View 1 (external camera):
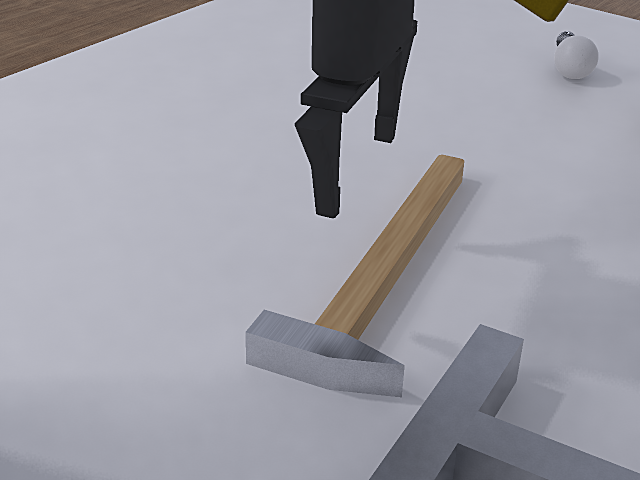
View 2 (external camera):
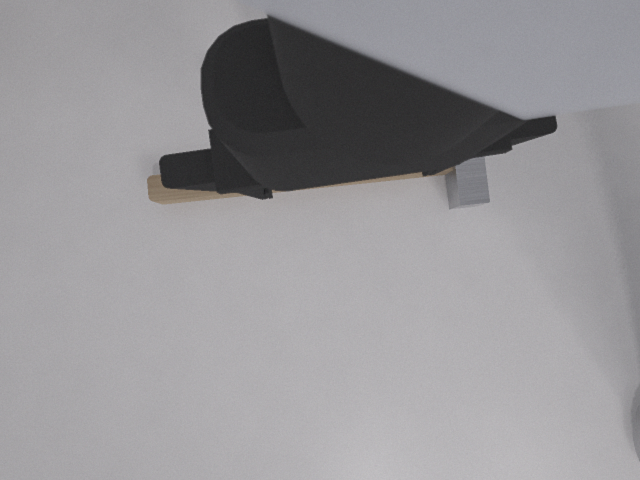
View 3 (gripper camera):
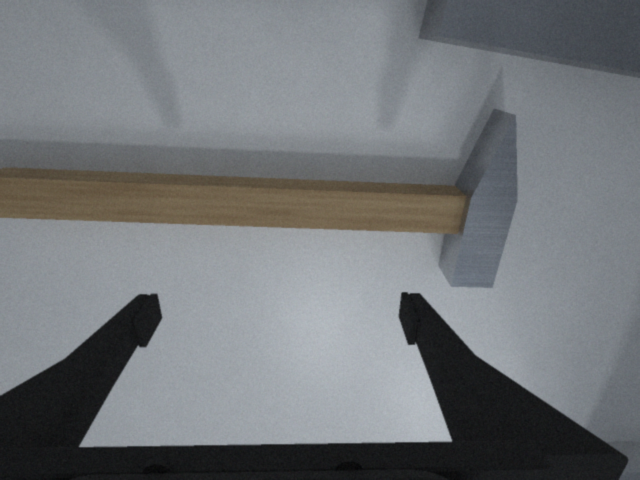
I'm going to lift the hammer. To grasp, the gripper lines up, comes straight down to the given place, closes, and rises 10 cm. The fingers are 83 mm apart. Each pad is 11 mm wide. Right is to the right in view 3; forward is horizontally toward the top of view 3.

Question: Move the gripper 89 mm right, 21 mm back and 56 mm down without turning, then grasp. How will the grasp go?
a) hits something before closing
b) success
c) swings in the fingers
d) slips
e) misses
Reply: b

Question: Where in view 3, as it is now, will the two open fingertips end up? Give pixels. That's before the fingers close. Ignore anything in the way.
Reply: (385, 271) and (547, 270)

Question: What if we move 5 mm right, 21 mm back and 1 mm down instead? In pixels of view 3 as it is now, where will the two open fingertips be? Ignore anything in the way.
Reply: (184, 349) and (407, 347)

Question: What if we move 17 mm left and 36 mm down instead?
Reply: (148, 257) and (342, 256)

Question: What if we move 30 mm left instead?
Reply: (71, 306) and (313, 305)

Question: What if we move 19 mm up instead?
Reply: (138, 342) and (412, 340)

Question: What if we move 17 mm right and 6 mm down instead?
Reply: (213, 295) and (442, 294)

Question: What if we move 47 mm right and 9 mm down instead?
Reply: (296, 289) and (519, 288)

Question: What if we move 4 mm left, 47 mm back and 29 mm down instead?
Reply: (191, 353) and (369, 352)
